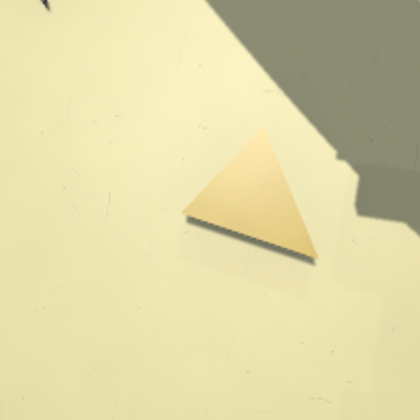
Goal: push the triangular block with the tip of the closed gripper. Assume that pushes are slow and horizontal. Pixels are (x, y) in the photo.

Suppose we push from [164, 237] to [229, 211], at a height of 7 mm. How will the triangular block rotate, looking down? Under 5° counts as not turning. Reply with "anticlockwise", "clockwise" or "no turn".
clockwise
